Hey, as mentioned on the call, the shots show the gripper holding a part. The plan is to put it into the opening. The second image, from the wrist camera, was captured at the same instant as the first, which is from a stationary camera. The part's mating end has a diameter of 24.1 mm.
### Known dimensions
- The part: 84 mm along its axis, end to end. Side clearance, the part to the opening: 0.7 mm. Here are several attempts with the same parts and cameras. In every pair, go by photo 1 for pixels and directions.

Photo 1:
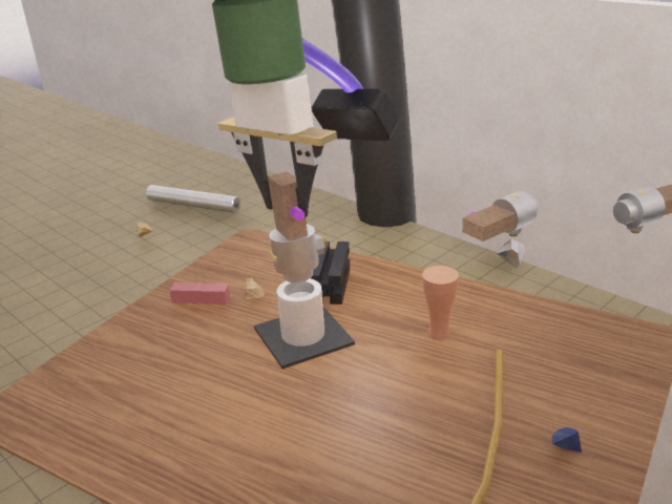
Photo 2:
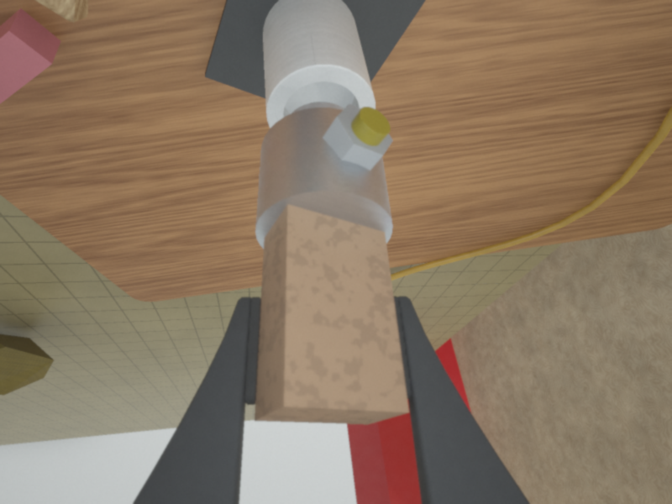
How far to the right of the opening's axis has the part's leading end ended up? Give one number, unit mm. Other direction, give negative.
1
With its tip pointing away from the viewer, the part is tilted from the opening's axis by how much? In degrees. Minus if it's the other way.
-3.0
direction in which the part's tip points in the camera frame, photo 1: [0.11, 0.89, 0.43]

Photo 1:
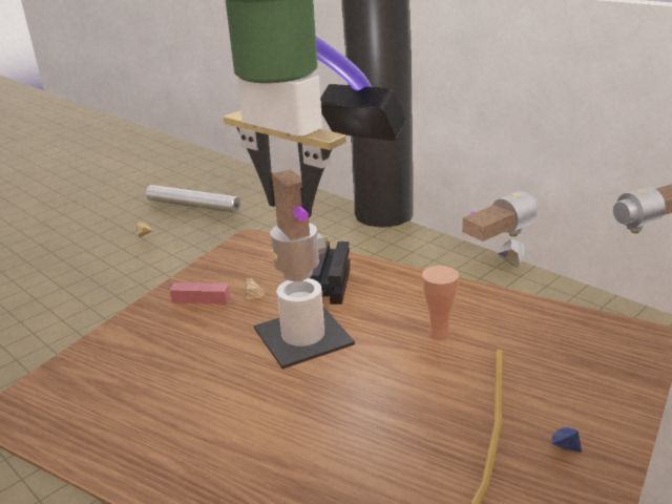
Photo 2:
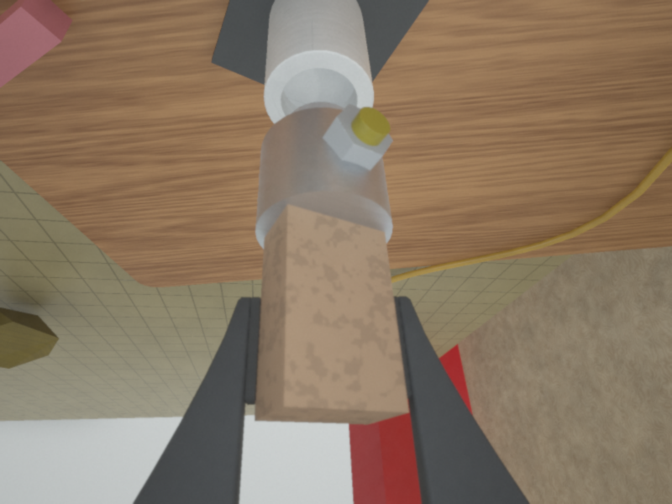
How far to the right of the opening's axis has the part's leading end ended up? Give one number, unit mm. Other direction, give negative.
0
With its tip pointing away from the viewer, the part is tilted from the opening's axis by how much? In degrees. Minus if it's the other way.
0.0
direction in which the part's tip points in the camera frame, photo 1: [0.05, 0.88, 0.48]

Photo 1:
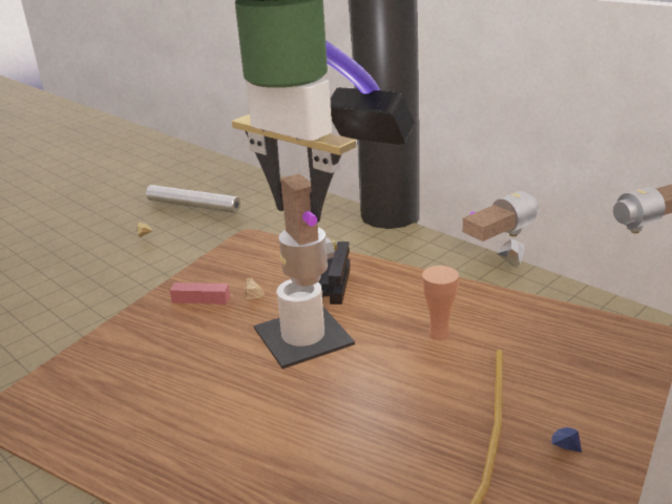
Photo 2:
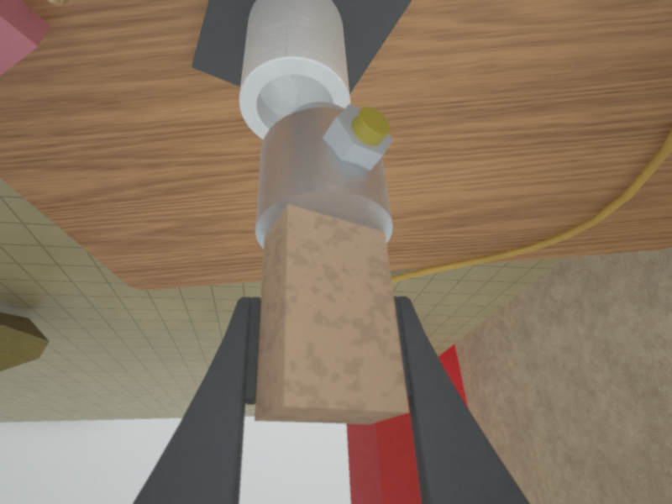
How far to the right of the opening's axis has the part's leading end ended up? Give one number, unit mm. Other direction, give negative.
6
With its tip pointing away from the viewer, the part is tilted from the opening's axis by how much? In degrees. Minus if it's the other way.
0.0
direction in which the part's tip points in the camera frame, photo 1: [0.05, 0.88, 0.48]

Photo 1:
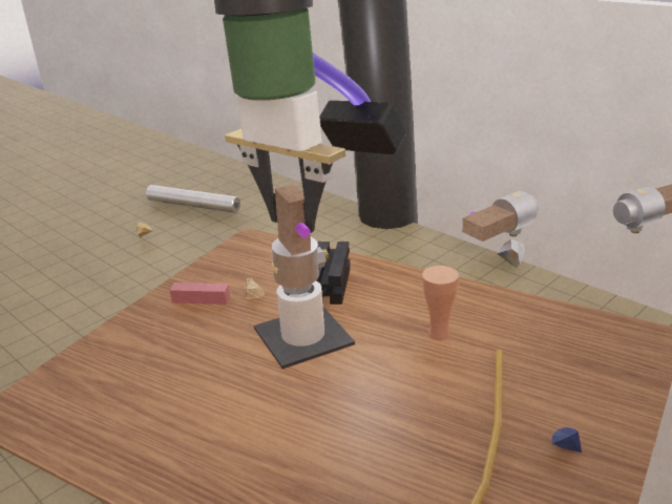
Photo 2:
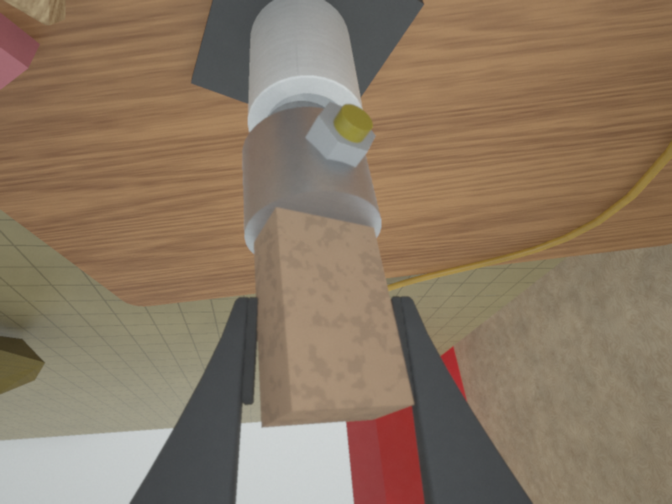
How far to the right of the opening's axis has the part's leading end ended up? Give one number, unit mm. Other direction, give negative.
-1
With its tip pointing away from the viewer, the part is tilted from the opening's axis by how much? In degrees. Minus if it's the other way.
2.0
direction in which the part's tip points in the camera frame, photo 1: [0.02, 0.86, 0.51]

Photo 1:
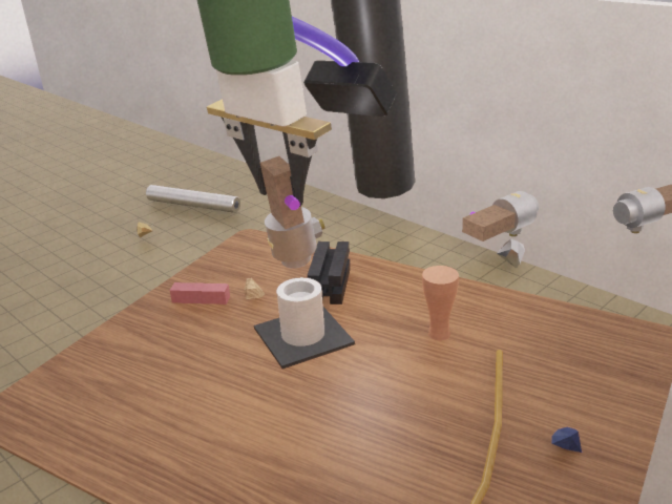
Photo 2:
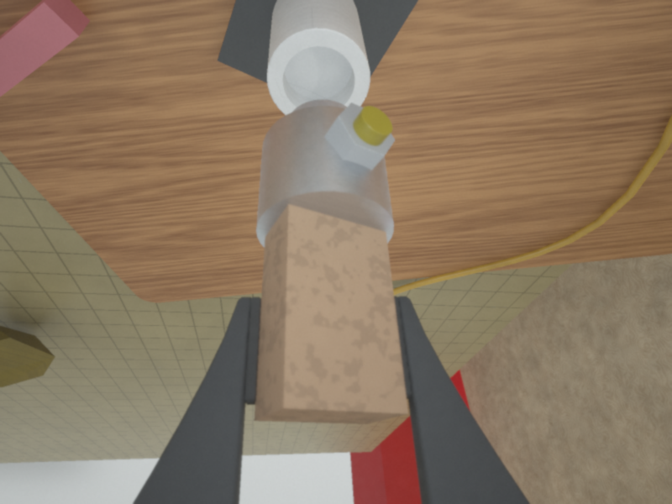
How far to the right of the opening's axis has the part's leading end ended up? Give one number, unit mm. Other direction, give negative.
0
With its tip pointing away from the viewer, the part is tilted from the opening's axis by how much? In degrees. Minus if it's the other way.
4.7
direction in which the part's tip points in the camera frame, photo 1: [0.14, 0.82, 0.55]
